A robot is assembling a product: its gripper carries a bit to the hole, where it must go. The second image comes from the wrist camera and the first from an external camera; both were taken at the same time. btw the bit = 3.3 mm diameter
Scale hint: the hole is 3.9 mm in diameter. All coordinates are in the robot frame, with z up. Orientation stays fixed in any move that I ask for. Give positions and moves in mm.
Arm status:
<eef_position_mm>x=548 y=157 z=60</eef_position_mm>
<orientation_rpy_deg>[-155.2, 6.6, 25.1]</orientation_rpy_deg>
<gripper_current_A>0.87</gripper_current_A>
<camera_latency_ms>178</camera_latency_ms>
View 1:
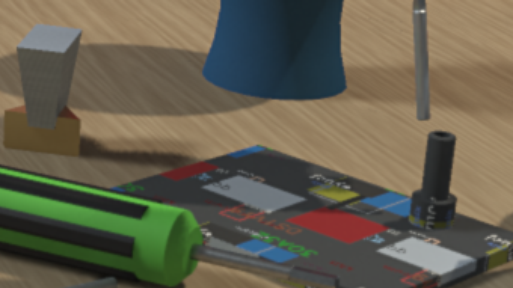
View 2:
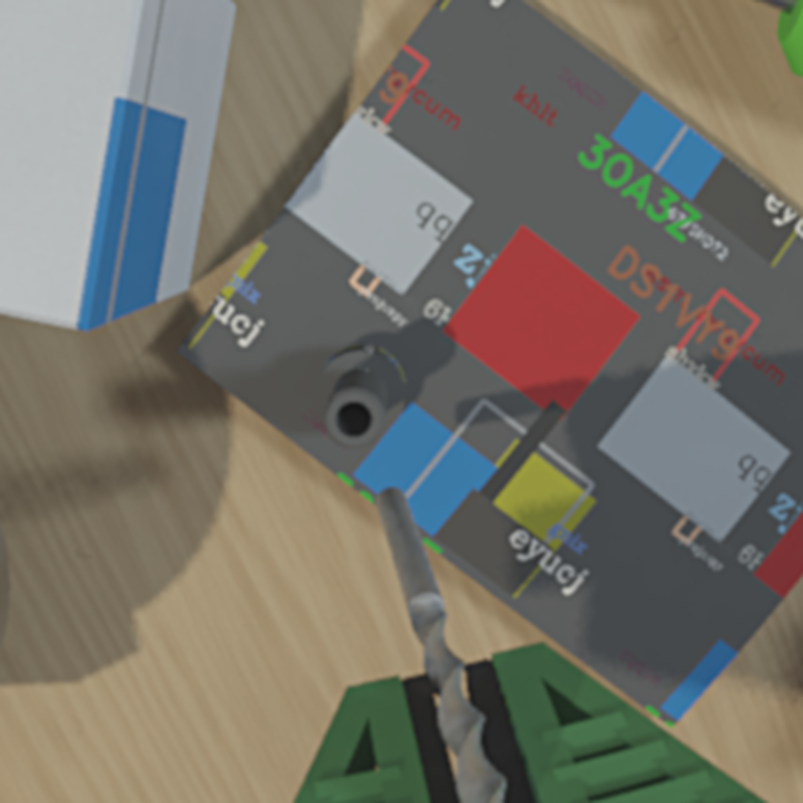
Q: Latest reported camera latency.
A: 178 ms
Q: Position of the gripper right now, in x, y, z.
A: x=548 y=157 z=60
